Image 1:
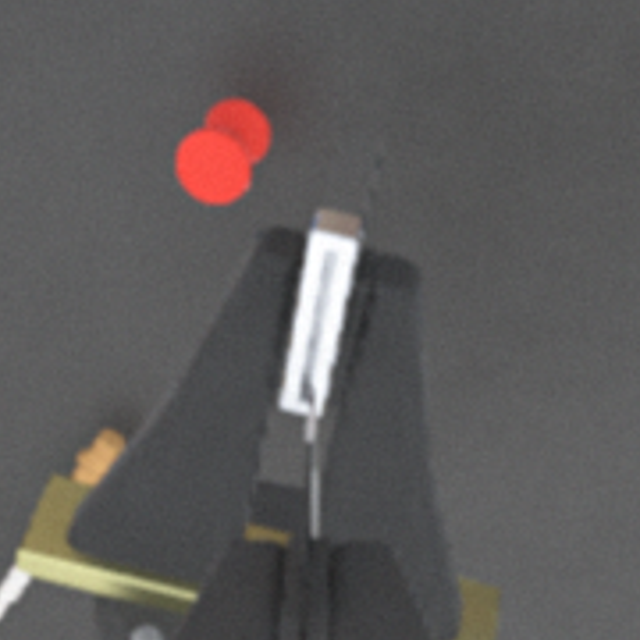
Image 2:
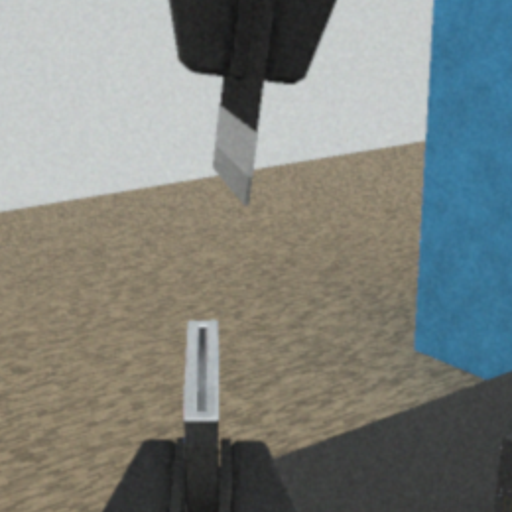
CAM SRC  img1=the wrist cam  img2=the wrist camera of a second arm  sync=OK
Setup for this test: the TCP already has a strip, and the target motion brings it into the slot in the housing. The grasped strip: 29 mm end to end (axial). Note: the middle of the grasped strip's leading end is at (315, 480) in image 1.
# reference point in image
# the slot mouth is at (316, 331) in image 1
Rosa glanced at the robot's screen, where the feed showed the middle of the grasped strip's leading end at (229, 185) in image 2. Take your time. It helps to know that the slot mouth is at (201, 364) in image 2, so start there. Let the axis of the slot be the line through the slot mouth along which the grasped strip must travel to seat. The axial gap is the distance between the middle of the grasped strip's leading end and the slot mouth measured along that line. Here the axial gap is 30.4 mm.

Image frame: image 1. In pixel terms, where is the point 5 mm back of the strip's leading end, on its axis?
(313, 507)
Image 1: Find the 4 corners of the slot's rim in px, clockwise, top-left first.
(326, 250), (336, 252), (306, 403), (297, 401)
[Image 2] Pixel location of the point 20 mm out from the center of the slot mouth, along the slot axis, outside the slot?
(199, 260)
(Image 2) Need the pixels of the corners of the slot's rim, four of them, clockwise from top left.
(199, 325), (206, 325), (204, 410), (196, 410)
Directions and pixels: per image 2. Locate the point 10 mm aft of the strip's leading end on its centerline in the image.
(237, 117)
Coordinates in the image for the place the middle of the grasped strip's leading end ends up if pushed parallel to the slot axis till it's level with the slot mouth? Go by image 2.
(228, 349)
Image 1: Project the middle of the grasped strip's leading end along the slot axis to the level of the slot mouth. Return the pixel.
(358, 311)
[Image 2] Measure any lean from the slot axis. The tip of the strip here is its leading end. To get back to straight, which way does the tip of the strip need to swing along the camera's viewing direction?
Away from the camera
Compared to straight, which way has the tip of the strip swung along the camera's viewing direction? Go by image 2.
Toward the camera
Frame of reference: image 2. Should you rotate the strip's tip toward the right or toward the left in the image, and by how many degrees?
Toward the right, 7°
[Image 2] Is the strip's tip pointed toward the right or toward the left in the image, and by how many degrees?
Toward the left, 7°
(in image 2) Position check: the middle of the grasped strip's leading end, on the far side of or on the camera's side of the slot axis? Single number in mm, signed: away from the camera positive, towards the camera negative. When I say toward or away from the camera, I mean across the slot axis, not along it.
5
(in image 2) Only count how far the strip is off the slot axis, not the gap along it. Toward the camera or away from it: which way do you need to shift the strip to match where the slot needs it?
Toward
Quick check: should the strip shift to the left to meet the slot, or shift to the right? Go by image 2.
It should shift to the left.
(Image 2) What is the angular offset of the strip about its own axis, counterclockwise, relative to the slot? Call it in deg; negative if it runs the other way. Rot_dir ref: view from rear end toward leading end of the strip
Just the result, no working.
10
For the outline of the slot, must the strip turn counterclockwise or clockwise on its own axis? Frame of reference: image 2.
clockwise
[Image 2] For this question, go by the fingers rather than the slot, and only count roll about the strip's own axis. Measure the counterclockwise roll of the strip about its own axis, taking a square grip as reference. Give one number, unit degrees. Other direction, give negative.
0
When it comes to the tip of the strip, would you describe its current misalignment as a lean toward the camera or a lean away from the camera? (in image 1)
Away
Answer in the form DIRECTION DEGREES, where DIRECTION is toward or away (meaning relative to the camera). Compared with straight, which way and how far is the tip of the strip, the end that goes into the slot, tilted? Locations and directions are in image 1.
away 10
